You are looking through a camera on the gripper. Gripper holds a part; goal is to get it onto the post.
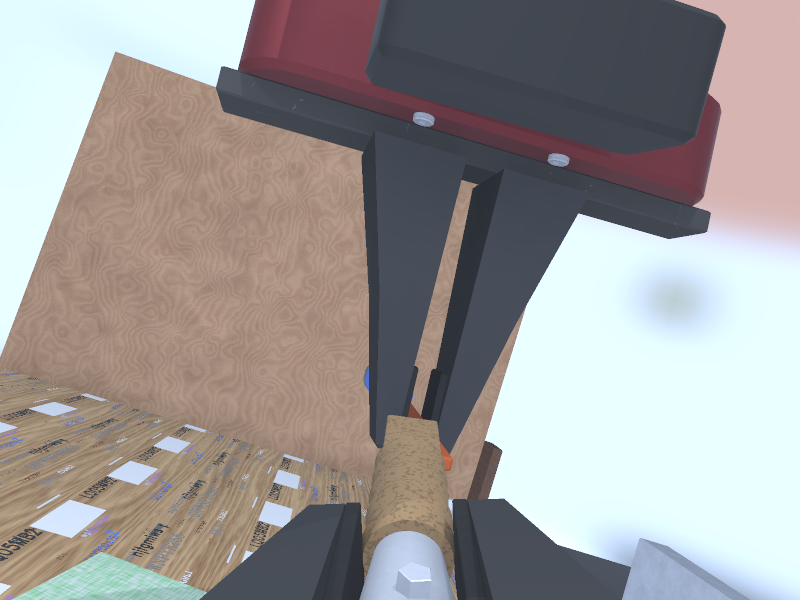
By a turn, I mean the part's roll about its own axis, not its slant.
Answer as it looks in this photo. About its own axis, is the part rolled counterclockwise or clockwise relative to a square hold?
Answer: clockwise

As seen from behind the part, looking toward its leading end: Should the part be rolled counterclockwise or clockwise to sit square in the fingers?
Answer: counterclockwise

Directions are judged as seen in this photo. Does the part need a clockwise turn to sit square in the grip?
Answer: no
